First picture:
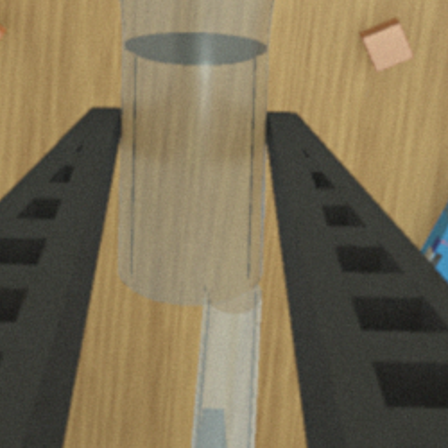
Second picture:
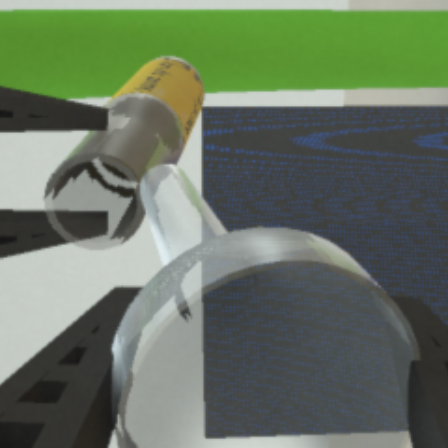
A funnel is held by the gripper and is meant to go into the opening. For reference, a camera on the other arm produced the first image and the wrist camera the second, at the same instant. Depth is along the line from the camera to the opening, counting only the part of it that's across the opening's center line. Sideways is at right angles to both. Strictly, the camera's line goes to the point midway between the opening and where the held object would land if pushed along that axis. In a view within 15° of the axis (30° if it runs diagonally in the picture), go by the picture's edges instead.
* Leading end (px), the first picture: [233, 291]
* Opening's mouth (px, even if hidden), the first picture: [190, 269]
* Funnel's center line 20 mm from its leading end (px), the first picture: [227, 378]
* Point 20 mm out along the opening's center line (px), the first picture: [186, 395]
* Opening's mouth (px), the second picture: [94, 202]
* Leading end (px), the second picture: [164, 187]
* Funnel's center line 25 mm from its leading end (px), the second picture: [187, 233]
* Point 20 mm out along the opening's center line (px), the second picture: [72, 235]
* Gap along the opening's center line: 12 mm
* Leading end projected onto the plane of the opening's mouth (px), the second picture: [172, 171]
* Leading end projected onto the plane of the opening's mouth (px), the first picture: [235, 225]
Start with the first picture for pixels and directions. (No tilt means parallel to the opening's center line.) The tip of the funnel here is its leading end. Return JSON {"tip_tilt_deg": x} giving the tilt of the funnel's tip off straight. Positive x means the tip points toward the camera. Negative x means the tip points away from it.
{"tip_tilt_deg": 17}
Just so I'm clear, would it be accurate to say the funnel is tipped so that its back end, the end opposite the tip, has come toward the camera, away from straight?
No
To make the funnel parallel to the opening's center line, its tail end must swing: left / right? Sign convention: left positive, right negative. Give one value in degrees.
-1
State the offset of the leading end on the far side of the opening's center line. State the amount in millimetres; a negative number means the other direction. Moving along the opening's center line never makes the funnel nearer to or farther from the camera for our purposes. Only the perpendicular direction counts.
17
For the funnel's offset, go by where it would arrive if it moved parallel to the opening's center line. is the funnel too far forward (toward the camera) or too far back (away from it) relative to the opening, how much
too far back, 17 mm
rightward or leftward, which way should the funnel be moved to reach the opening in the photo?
leftward
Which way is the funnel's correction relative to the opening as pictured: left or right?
Left
